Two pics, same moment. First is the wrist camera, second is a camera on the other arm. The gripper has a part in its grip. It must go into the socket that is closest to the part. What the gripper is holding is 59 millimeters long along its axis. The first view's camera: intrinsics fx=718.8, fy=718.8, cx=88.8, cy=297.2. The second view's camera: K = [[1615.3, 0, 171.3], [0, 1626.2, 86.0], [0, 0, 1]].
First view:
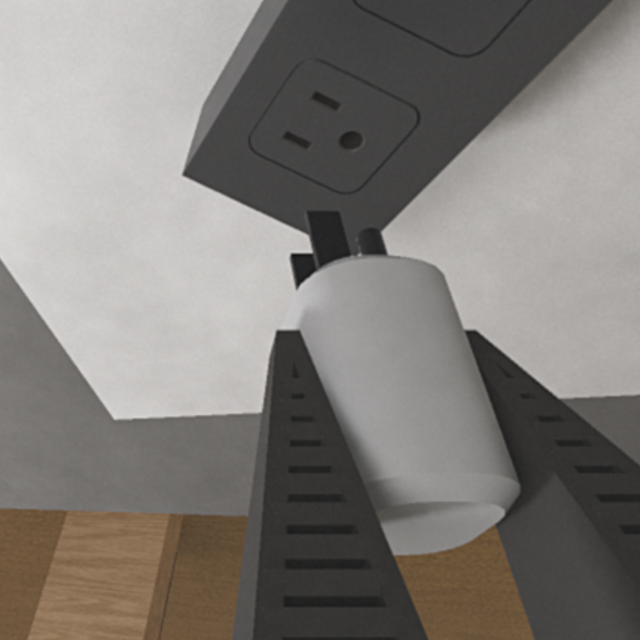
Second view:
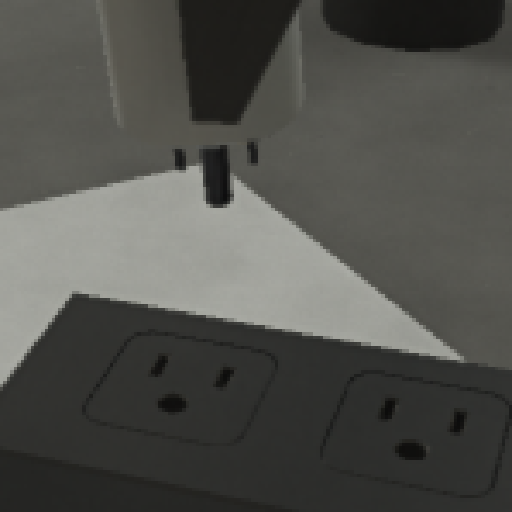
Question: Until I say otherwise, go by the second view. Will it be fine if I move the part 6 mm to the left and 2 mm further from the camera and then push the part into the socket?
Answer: No. Swing the part's tail end 6° to the right and 16° further from the camera, pivoting on its tip. Roll it 19° clockwise, as seen from its tail end. Then make that move, and guide it straight in.
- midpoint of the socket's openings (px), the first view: (330, 131)
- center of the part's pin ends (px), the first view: (338, 233)
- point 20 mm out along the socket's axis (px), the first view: (325, 181)
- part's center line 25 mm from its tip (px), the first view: (366, 340)
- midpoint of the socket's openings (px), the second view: (182, 385)
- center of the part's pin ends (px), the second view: (218, 176)
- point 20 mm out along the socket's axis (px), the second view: (183, 290)
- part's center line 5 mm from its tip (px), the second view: (215, 154)
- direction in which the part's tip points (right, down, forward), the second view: [0.10, 0.78, 0.62]
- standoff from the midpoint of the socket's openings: 44 mm
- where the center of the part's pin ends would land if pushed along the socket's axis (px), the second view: (214, 392)
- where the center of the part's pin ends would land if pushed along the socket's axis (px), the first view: (346, 112)
